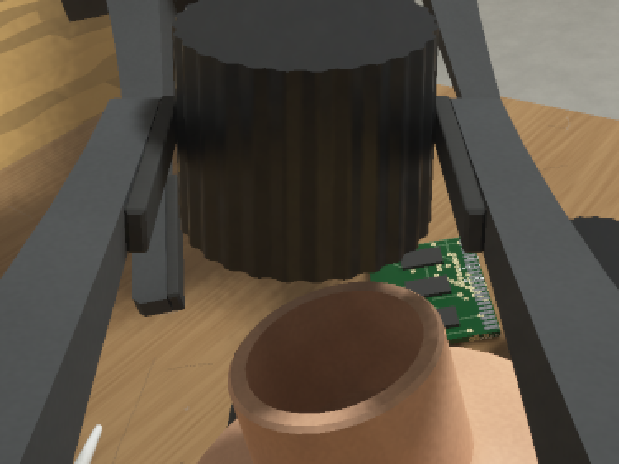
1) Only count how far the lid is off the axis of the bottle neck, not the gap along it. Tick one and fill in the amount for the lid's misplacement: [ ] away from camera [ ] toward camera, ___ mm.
Away from camera, 10.5 mm

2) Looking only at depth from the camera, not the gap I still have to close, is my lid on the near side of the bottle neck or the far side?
It's on the far side.

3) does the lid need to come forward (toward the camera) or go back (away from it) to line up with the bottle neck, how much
forward, 10.5 mm

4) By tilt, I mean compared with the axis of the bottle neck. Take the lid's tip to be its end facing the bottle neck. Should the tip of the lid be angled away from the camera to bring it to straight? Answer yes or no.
no

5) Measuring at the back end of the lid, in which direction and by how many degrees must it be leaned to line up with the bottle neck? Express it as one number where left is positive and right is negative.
+15°

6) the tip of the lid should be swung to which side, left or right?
right
